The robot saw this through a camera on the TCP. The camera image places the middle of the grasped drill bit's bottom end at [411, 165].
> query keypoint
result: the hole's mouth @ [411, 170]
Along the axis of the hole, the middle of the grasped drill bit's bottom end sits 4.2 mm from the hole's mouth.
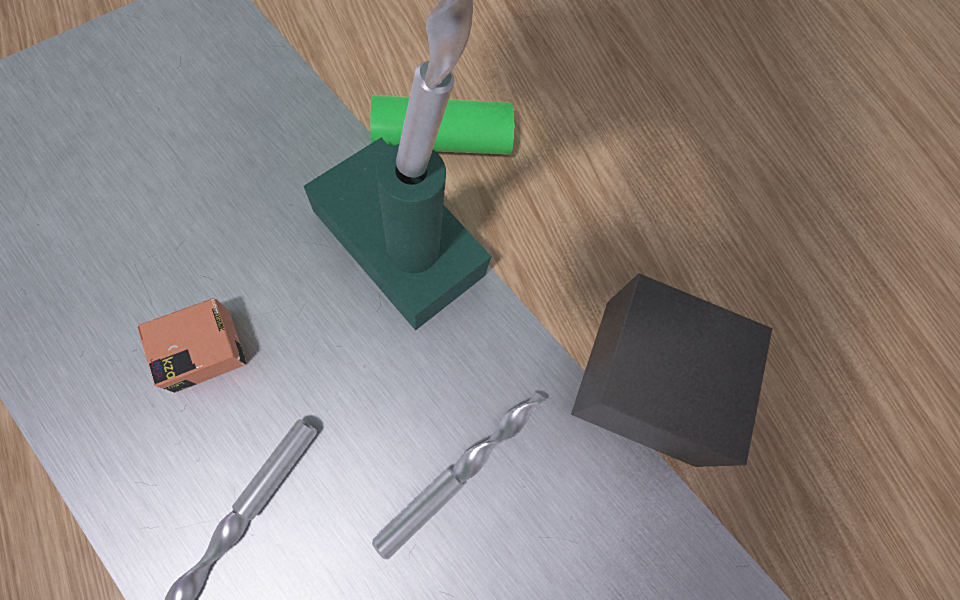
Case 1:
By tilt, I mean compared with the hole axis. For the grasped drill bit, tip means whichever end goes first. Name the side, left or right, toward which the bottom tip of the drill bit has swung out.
left
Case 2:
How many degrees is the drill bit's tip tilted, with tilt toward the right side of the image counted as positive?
-9°
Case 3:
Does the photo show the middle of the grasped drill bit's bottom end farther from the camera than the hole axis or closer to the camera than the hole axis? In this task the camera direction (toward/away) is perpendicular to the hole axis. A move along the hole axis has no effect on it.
Closer
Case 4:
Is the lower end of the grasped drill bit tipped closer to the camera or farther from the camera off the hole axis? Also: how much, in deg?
1° farther
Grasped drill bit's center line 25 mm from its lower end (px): [423, 118]
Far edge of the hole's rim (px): [411, 157]
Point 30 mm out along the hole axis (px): [410, 111]
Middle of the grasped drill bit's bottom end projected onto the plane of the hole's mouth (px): [411, 172]
